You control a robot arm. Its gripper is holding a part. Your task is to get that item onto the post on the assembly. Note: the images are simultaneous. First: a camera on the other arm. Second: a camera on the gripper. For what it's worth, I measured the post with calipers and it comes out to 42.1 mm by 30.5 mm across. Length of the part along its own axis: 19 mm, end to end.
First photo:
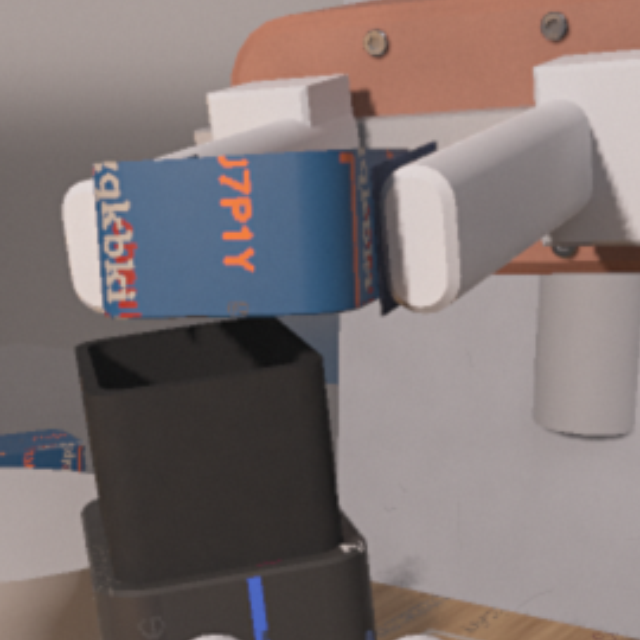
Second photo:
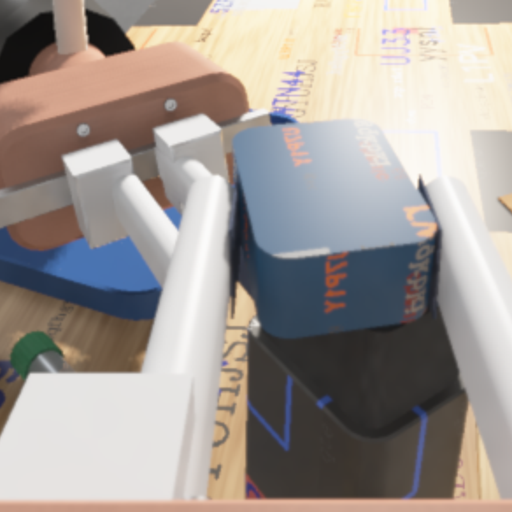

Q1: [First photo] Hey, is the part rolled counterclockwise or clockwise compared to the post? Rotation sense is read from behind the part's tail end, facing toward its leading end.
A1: clockwise
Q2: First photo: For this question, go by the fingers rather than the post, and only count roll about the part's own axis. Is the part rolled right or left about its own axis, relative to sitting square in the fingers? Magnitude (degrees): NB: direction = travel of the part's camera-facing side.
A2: 11° right
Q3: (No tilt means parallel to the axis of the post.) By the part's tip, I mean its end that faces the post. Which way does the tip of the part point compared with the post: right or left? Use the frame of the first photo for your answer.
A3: Left
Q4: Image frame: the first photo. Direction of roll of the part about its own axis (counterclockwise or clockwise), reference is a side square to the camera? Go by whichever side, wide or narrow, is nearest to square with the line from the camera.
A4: clockwise
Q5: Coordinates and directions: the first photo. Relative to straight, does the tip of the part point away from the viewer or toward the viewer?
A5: toward
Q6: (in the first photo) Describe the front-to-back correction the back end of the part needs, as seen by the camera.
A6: Leaning toward the camera
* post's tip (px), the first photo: (189, 351)
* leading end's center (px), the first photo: (267, 298)
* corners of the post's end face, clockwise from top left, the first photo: (73, 342), (271, 312), (330, 361), (87, 399)
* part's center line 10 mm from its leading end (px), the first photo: (263, 224)
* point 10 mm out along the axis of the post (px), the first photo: (179, 279)
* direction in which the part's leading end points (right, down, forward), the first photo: [0.05, 0.98, 0.19]
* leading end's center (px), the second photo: (323, 252)
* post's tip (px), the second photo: (363, 259)
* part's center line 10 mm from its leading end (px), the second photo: (324, 215)
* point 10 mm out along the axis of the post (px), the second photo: (366, 221)
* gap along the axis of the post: 5.7 mm
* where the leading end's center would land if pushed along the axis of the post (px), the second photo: (321, 275)
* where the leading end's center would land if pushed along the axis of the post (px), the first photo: (272, 339)
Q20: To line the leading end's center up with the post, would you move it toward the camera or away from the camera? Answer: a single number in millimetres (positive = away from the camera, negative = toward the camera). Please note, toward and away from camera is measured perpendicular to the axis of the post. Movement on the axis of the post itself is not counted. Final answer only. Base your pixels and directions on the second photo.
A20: +7.4
